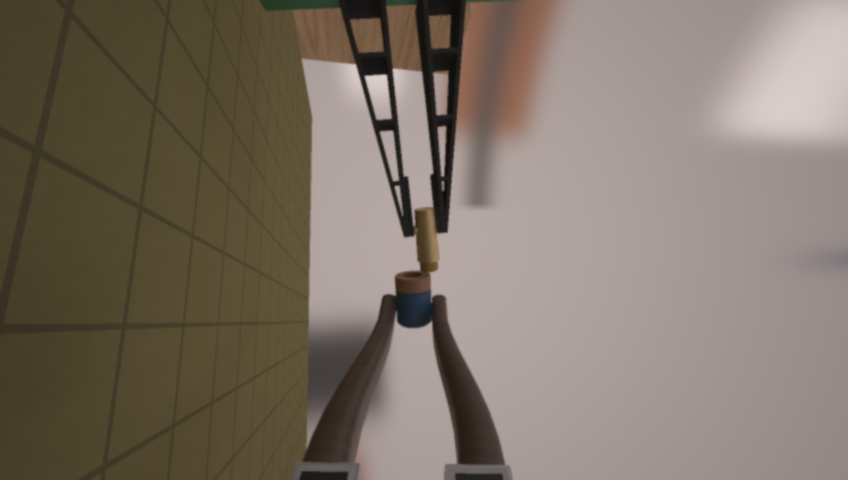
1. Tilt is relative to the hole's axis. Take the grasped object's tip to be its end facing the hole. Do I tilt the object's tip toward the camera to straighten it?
Yes.
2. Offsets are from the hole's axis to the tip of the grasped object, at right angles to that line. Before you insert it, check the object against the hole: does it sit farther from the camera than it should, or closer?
Farther
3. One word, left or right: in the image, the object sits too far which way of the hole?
right
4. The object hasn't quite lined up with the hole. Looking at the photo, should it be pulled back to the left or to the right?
It should be pulled back to the left.
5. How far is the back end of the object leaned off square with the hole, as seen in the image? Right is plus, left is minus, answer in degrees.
-3.0°
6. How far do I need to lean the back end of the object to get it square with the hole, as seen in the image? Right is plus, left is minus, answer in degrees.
3.0°
